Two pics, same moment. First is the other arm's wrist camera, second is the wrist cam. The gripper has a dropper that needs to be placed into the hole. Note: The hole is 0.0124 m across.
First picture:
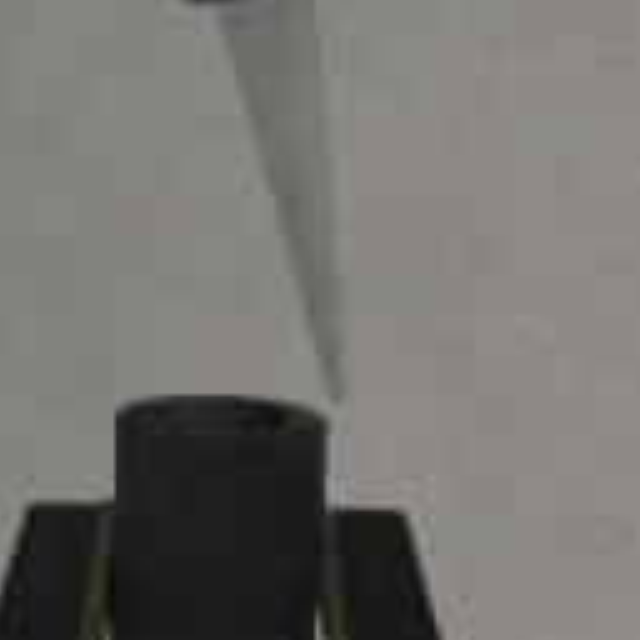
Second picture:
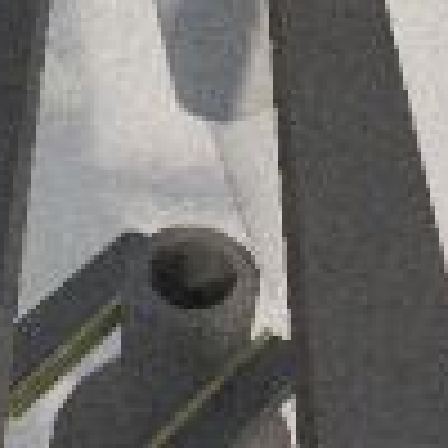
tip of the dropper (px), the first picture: [339, 399]
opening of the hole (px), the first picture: [222, 414]
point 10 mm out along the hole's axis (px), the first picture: [228, 304]
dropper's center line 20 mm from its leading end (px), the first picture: [301, 191]
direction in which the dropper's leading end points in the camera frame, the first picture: [0.19, 0.92, 0.35]
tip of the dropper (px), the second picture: [274, 295]
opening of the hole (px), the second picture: [192, 274]
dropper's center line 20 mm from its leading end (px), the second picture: [254, 195]
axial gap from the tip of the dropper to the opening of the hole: 1 mm
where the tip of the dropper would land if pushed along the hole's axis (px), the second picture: [274, 299]
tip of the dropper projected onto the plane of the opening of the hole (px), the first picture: [339, 408]
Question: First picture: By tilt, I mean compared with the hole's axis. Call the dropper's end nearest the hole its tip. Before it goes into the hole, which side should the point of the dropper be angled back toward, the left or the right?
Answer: It should be angled back toward the left.
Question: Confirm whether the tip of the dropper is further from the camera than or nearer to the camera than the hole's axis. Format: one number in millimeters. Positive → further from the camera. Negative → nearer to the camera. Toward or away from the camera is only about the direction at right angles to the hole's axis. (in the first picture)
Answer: 6
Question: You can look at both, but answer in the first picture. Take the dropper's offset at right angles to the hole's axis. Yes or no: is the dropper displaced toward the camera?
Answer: No
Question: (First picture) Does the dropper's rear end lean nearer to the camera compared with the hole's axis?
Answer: yes
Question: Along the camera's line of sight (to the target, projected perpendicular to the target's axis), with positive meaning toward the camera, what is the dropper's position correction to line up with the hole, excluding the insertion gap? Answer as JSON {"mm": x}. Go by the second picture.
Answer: {"mm": -2}
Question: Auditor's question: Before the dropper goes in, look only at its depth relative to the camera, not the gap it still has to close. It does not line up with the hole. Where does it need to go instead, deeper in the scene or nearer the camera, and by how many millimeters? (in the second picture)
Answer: Deeper in the scene, 2 mm
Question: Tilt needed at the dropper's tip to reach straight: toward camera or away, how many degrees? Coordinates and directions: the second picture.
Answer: Away, 4°
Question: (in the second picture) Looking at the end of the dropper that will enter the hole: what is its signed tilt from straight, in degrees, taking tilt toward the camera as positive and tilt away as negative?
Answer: 4°
